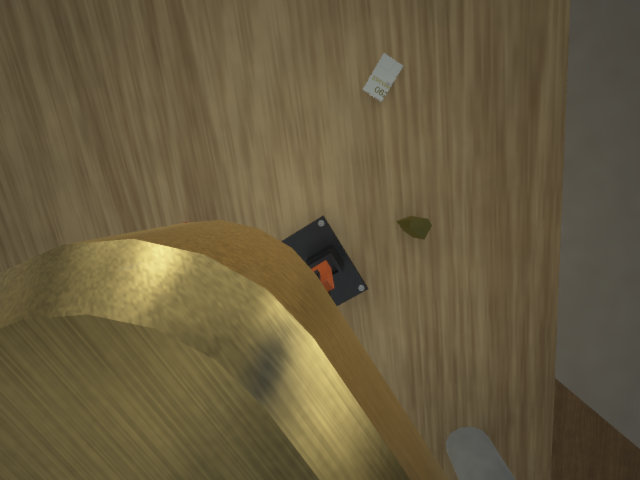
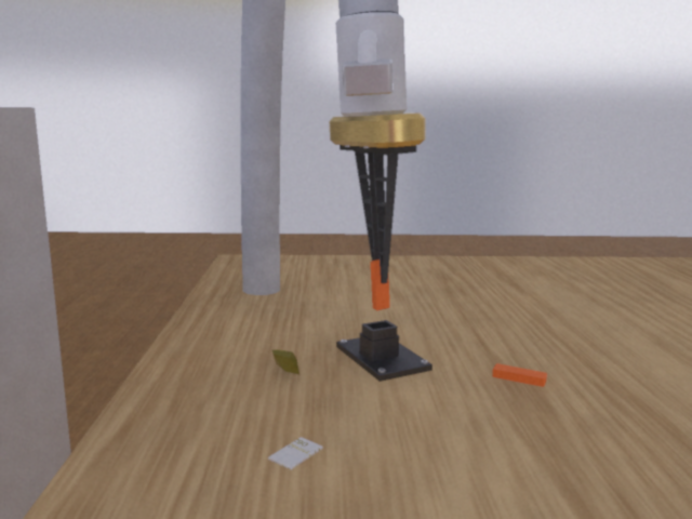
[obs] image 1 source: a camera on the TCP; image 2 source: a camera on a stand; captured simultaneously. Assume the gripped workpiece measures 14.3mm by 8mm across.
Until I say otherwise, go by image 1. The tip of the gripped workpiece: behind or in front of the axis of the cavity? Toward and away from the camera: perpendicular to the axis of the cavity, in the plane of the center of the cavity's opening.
in front
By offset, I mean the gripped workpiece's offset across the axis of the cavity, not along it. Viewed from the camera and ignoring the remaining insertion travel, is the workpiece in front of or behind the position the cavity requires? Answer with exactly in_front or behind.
in_front
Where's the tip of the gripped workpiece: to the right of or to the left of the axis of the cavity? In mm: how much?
left, 3 mm
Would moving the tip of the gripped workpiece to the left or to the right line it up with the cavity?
right
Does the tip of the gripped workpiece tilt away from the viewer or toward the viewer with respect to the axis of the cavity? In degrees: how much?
away, 1.5 degrees
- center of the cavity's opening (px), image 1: (323, 270)
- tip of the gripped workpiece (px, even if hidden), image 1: (321, 268)
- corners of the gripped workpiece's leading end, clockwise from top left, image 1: (312, 269), (325, 261), (329, 267), (316, 275)
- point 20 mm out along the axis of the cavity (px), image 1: (322, 278)
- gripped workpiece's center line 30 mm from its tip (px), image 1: (321, 280)
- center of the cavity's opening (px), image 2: (379, 325)
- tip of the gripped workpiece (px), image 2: (381, 308)
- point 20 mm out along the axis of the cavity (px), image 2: (380, 305)
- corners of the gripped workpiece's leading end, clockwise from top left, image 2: (373, 309), (385, 306), (388, 308), (377, 310)
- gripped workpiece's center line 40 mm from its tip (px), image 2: (379, 267)
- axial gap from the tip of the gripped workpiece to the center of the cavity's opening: 19 mm
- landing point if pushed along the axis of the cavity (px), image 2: (380, 328)
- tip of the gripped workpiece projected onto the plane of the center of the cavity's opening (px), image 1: (322, 261)
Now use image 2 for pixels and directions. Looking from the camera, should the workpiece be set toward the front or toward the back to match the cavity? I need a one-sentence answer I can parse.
It should be set toward the back.
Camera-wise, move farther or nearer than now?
Farther
